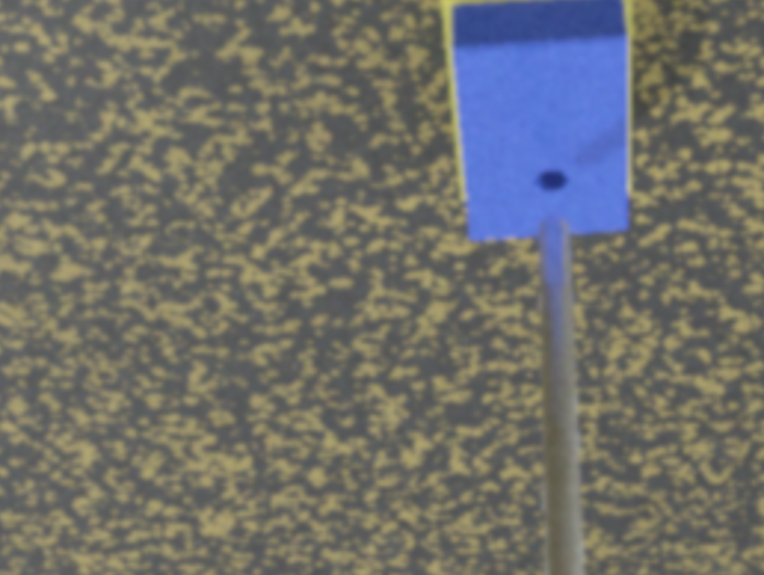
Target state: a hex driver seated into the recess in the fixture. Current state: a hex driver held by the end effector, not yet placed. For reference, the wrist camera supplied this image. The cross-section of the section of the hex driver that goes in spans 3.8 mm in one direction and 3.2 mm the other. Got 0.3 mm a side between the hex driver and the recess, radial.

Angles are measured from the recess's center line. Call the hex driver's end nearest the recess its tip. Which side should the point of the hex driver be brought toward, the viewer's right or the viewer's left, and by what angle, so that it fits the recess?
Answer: The viewer's left, 2°
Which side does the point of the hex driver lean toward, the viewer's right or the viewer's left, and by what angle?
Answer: The viewer's right, 2°
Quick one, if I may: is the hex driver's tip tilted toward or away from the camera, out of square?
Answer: Away
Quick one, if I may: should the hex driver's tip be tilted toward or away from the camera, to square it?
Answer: Toward
